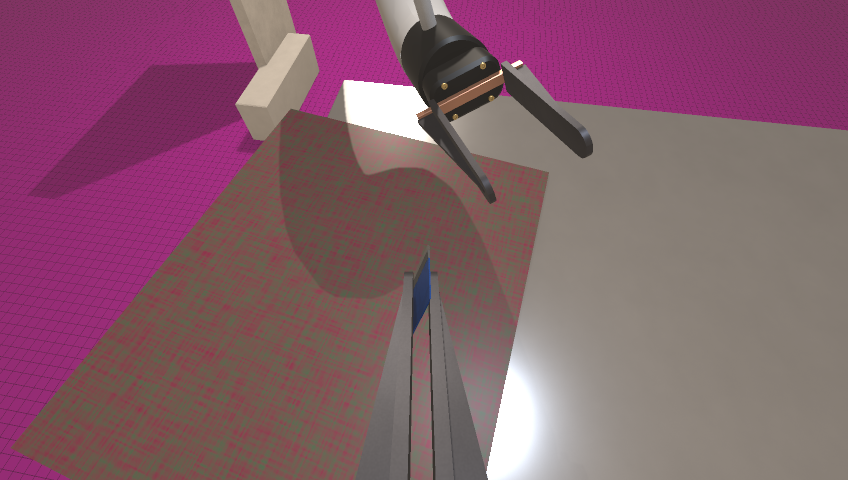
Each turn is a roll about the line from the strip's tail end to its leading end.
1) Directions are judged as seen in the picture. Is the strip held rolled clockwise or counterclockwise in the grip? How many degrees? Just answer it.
20° clockwise
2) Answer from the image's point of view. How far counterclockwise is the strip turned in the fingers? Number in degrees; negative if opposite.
-20
